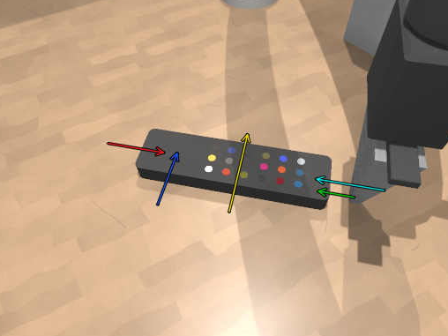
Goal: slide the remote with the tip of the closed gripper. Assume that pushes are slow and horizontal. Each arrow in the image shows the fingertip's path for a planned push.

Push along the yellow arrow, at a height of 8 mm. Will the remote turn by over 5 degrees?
Yes.
